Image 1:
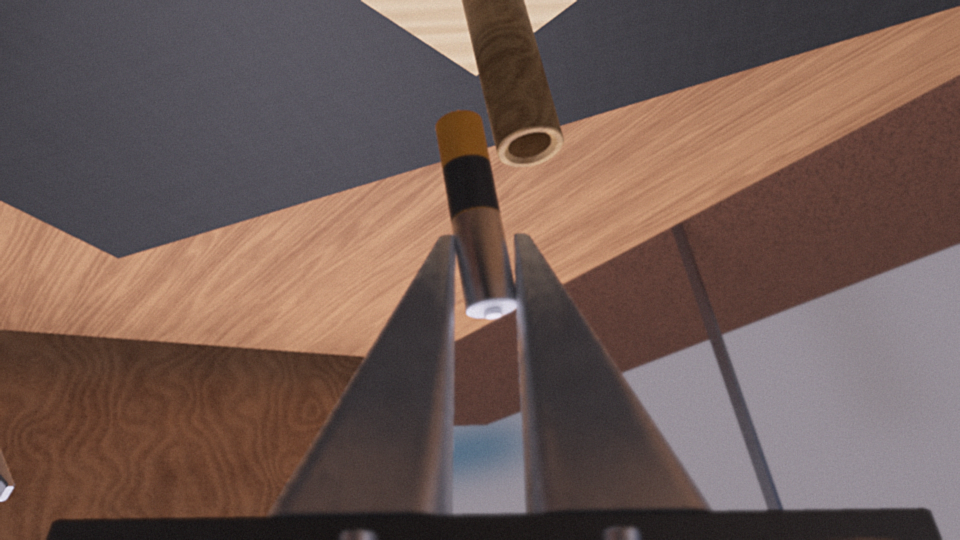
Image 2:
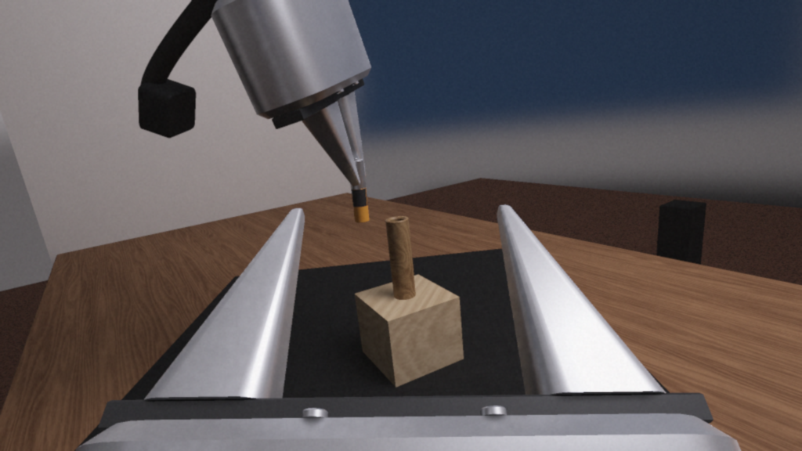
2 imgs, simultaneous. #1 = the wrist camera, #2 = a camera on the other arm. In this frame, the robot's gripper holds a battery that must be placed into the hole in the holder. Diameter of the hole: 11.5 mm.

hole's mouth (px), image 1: [530, 148]
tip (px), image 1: [458, 123]
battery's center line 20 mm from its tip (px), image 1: [473, 202]
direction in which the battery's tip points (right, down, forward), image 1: [-0.16, -0.91, 0.37]
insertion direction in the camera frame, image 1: [-0.18, -0.90, 0.40]
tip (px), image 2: [362, 220]
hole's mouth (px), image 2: [396, 219]
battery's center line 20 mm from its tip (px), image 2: [359, 193]
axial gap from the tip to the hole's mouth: 4.5 mm
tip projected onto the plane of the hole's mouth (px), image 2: [362, 227]
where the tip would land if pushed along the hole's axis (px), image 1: [455, 106]

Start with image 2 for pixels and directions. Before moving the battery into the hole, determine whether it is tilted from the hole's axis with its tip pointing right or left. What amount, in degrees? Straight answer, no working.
1° left

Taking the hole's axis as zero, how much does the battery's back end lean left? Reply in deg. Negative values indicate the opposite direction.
-1

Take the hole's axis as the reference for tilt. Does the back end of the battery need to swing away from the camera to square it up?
Yes

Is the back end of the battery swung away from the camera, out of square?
No

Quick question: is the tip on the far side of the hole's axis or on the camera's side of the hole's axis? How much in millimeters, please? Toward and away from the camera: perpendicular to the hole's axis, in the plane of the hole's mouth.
12.1 mm to the camera's side

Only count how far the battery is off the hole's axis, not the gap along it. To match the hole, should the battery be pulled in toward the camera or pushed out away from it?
Pushed out

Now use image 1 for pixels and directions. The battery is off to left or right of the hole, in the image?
Left

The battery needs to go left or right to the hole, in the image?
Right
